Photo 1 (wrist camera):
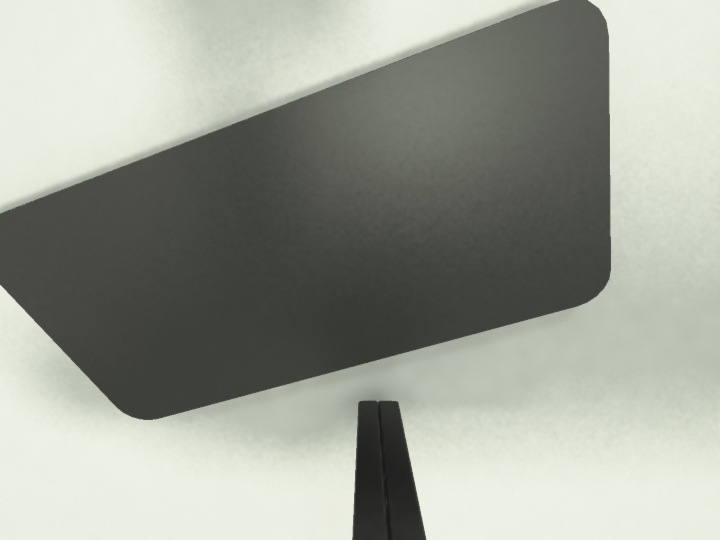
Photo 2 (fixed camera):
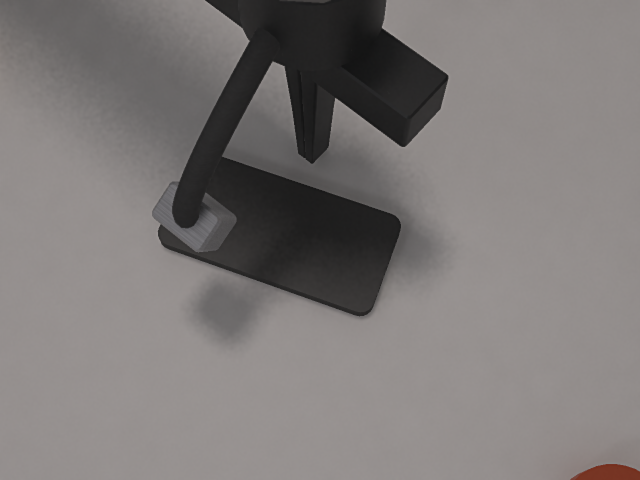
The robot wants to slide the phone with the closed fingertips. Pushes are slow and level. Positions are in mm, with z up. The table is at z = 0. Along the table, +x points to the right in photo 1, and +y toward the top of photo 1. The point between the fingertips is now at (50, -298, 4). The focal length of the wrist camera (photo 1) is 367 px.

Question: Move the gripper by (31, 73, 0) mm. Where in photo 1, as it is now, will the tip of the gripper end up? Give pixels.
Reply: (518, 197)

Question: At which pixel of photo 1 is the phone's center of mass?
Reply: (304, 259)

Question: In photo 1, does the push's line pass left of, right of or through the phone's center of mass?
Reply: Right of it

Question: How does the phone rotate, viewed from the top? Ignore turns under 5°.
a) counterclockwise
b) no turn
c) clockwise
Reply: a
